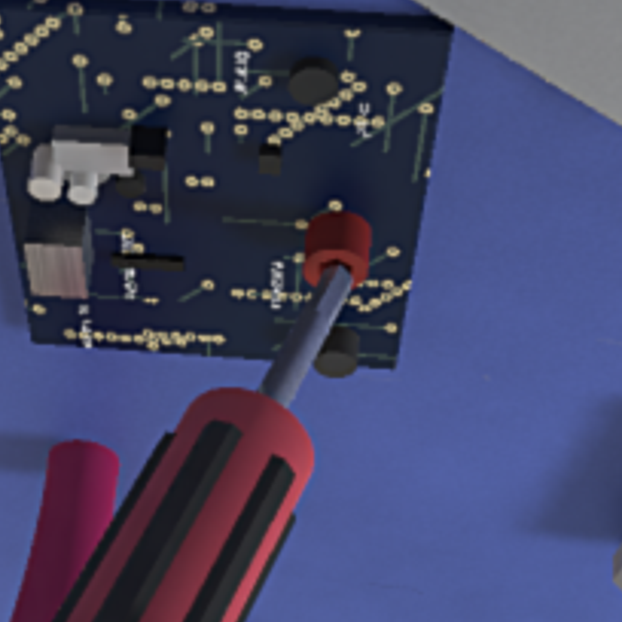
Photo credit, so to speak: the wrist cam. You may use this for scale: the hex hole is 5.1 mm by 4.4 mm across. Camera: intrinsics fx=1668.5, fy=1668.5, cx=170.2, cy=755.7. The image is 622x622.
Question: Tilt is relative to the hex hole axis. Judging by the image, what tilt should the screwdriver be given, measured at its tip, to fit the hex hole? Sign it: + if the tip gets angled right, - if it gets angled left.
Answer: -15.8°

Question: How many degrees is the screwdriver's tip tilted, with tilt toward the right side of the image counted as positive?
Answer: 15.8°

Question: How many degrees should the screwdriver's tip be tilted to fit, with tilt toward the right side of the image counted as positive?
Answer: -15.8°

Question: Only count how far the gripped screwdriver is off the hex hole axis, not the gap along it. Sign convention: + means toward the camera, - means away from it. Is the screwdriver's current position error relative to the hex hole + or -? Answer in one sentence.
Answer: The error is +.

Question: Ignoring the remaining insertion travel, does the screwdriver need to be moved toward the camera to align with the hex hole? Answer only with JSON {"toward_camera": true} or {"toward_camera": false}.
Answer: {"toward_camera": false}

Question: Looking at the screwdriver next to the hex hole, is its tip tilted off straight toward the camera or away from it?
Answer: Its tip is tilted off away from the camera.
